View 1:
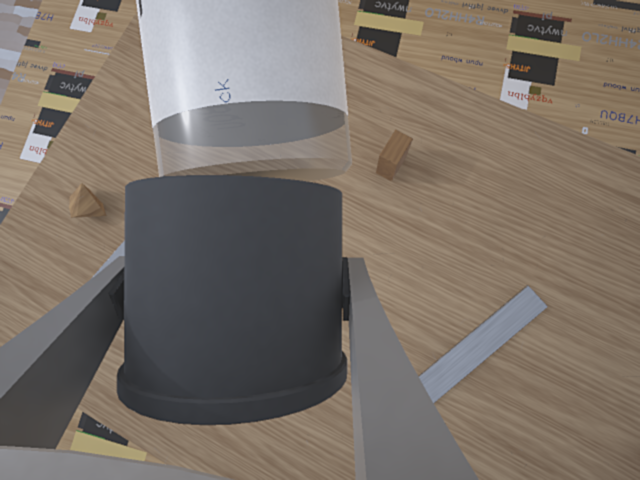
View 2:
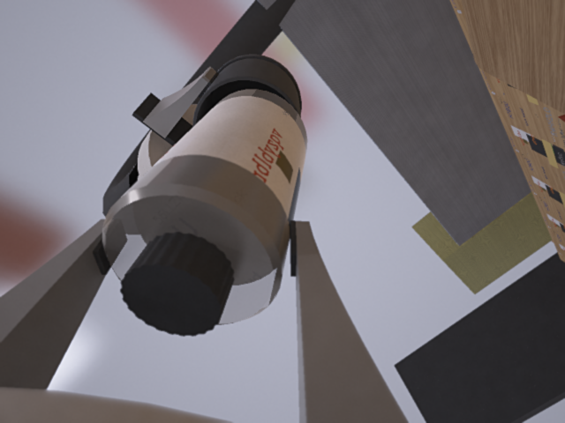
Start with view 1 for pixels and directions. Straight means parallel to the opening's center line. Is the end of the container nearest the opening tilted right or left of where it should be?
right
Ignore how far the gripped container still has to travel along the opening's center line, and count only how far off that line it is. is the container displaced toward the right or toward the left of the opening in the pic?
toward the right
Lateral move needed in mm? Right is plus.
-5.4 mm
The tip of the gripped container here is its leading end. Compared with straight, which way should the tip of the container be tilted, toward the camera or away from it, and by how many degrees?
Toward the camera, 3°
